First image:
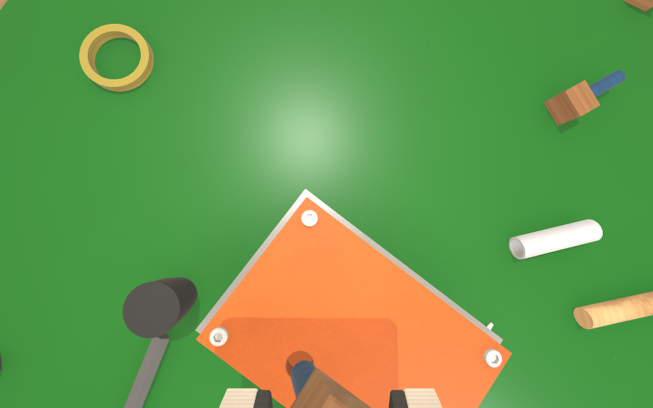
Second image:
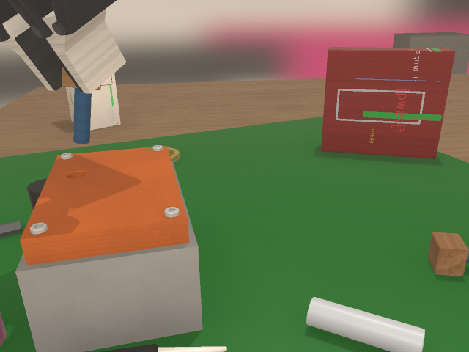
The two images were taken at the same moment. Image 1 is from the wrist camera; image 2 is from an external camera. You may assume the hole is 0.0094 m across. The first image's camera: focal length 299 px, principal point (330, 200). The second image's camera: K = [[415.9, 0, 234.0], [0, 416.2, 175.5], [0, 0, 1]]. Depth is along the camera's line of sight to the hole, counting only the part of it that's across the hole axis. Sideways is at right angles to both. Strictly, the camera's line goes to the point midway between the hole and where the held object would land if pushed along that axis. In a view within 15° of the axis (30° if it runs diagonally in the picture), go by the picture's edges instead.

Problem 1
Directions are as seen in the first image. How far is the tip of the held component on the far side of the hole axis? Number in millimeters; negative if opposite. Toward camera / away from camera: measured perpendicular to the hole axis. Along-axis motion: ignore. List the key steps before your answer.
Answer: The first image: tip at (303, 374), hole at (299, 365)
The second image: tip at (81, 141), hole at (76, 174)
Let g be the gap along the axis, d the offset away from the first image's camera, and s the offset to the right in the first image
s ≈ 1.4 mm
In the first image it looks 2.2 mm out along the axis: 0.4 g + 0.91 d - 0.01 s = 2.2
In the second image it looks 15.6 mm out along the axis: 0.94 g - 0.15 d - 0.32 s = 15.6
Solving: g = 16.3 mm, d = -4.7 mm
So: -4.7
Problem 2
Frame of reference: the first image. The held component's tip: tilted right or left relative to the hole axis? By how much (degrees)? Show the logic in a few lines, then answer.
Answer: Tip at (303, 374)
10 mm back along its center line: (309, 389)
If it were straight, that would be at (303, 393)
The difference has a component of 5.9 px right
At about 3.95 px/mm, that's 5.9 / 3.95 = 1.5 mm
Its rear end leans asin(1.5 / 10) = 9° that way, so its tip points left
So: left, 9°
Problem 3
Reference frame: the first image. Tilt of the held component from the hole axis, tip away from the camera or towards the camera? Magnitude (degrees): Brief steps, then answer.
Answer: Tip at (303, 374)
10 mm back along its center line: (309, 389)
If it were straight, that would be at (303, 393)
The difference has a component of 4.5 px towards the camera
At about 4.15 px/mm, that's 4.5 / 4.15 = 1.1 mm
Its rear end leans asin(1.1 / 10) = 6° that way, so its tip points away from the camera
So: away, 6°
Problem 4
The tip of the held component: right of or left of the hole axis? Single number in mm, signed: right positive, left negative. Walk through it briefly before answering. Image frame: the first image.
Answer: Tip at (303, 374), hole at (299, 365)
Gap along the axis ≈ 16.4 mm
Pushed straight in, it lands at (304, 350)
Its miss has a component of 4.2 px right
Scale that way ≈ 2.95 px/mm
Offset = 4.2 / 2.95 = 1.4 mm
So: +1.4
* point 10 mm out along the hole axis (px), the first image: (298, 380)
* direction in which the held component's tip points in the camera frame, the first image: [-0.23, 0.19, 0.96]
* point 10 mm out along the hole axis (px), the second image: (73, 155)
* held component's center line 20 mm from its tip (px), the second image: (82, 100)
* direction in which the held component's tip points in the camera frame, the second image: [-0.17, 0.90, 0.40]
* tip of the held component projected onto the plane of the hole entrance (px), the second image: (86, 172)
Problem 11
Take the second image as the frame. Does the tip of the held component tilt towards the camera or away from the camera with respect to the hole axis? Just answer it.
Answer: away
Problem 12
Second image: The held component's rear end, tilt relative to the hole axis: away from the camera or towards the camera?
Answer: towards
